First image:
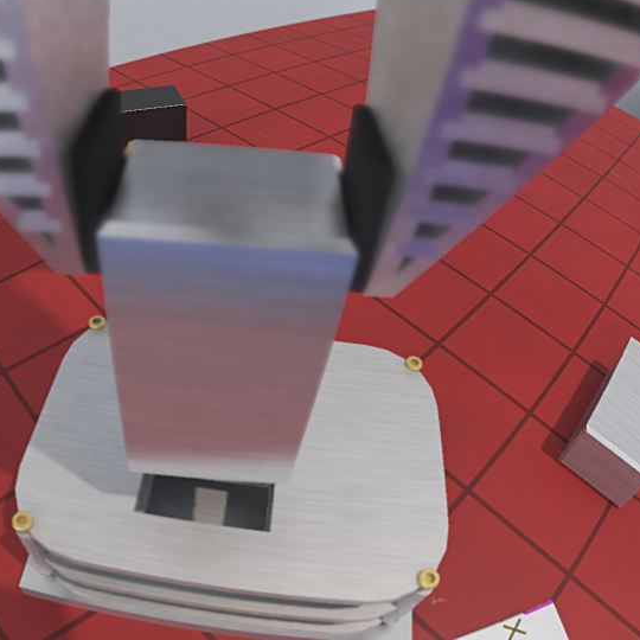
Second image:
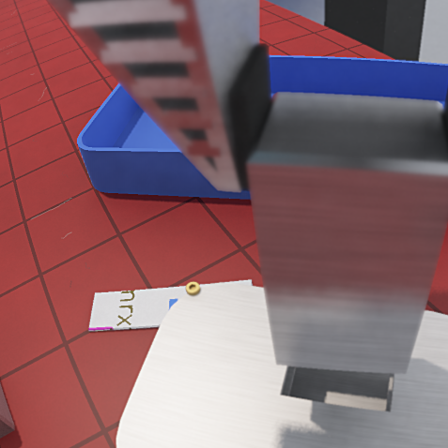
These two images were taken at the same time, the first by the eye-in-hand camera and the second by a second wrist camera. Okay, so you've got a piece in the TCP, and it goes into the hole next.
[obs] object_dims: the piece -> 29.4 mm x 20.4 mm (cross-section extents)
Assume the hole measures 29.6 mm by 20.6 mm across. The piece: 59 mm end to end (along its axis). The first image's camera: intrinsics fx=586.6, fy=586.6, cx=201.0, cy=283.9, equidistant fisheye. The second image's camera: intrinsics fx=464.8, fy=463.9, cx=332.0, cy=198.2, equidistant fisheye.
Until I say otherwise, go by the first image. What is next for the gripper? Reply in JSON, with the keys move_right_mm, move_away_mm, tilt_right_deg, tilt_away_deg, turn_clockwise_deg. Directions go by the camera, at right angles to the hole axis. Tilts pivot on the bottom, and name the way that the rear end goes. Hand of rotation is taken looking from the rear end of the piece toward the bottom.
{"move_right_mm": 0.0, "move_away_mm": -0.1, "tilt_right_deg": -1, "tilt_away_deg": 2, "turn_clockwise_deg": 5}
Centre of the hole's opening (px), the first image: (208, 481)
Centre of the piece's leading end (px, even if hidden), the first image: (211, 435)
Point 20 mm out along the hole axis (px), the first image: (211, 433)
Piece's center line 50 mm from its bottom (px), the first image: (228, 236)
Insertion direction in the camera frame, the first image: [-0.02, 0.74, 0.68]
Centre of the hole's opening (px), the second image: (340, 370)
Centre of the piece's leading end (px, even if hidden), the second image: (343, 335)
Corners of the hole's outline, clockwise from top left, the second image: (295, 331), (397, 346), (390, 411), (279, 395)
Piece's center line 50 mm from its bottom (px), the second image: (353, 167)
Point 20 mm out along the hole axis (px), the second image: (343, 334)
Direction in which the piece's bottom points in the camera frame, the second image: [-0.01, 0.76, 0.65]
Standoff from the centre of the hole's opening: 19.4 mm
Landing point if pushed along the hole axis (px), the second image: (340, 370)
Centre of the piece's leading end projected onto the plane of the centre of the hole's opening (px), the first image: (208, 481)
